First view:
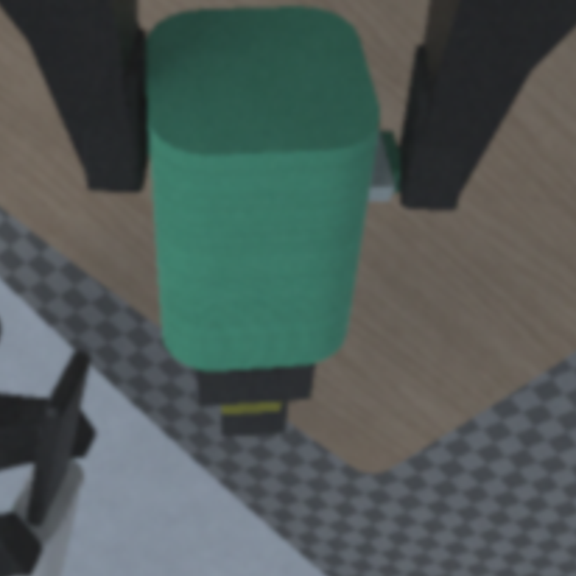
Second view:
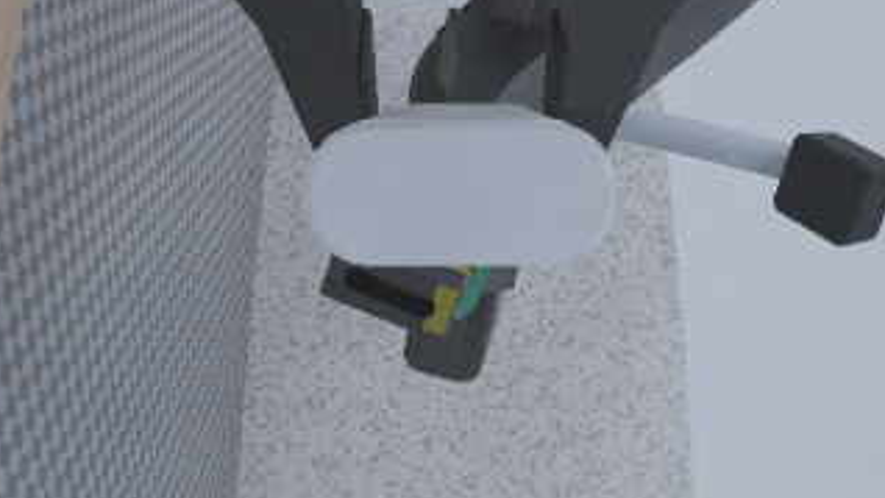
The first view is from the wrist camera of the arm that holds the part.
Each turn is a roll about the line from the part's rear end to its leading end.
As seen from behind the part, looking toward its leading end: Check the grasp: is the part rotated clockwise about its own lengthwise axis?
no
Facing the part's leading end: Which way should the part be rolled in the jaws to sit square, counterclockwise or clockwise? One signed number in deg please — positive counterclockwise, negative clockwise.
8
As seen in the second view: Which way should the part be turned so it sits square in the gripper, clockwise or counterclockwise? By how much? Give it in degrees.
counterclockwise, 8°
